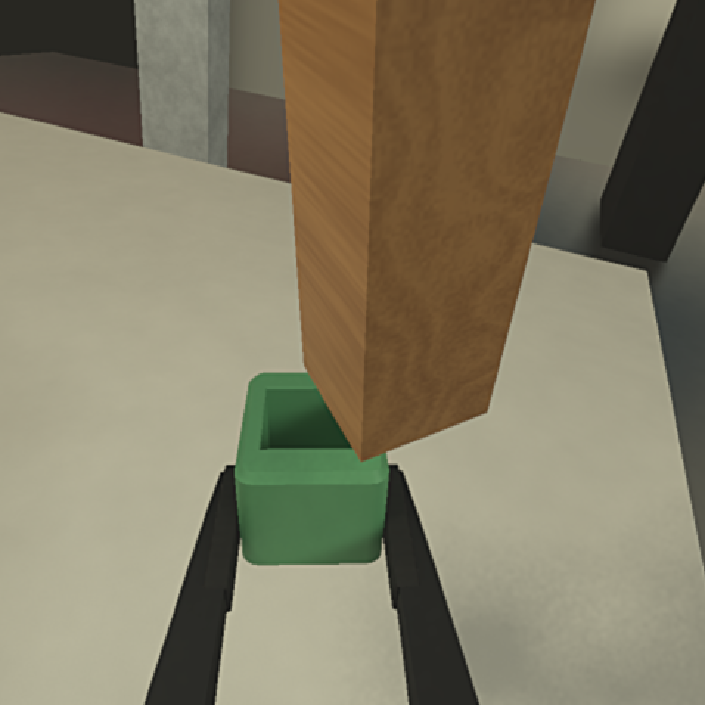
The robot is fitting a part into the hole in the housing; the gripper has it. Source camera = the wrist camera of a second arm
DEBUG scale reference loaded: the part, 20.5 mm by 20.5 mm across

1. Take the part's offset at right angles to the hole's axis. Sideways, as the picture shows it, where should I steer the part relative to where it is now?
Further left

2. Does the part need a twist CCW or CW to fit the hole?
It needs a 23° twist CW.

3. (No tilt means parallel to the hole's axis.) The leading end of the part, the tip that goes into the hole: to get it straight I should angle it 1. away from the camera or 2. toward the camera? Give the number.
2

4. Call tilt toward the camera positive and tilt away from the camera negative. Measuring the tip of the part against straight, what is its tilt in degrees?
-12°

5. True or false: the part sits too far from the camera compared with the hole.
False
